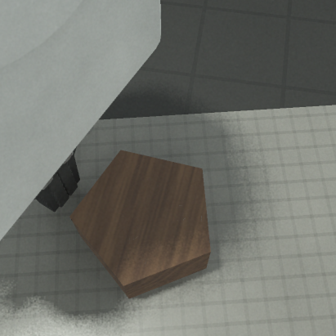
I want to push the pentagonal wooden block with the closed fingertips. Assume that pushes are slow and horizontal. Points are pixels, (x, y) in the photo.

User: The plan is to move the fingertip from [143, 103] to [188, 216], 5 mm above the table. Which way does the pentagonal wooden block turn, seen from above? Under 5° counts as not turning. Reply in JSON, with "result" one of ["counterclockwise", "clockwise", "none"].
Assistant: {"result": "clockwise"}
